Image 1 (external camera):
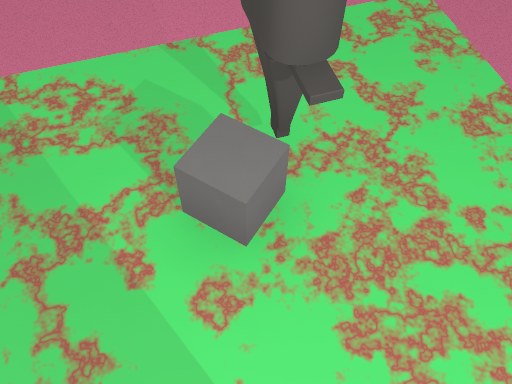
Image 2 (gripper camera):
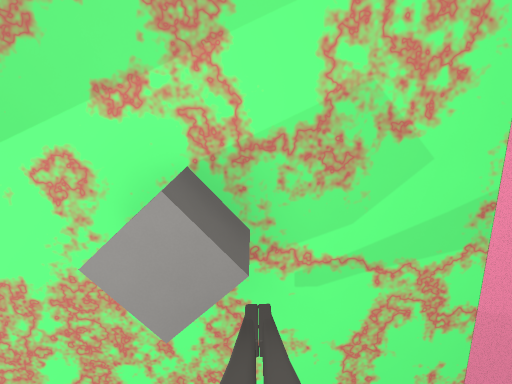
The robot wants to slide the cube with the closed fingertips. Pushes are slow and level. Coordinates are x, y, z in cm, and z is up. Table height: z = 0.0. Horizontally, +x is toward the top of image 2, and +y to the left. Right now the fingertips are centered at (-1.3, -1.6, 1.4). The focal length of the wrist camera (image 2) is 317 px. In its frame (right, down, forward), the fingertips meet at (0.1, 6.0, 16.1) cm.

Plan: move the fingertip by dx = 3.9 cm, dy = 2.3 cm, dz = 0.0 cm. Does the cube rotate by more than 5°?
Yes

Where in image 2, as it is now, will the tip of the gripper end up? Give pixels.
(210, 240)

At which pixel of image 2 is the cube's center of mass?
(177, 246)

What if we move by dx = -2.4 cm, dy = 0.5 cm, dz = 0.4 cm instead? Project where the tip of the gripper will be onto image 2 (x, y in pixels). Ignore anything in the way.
(248, 357)

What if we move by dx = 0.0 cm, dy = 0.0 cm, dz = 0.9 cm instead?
(258, 322)

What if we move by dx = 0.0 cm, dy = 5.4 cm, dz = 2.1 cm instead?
(136, 341)

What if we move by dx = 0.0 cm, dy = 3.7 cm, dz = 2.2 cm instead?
(174, 343)
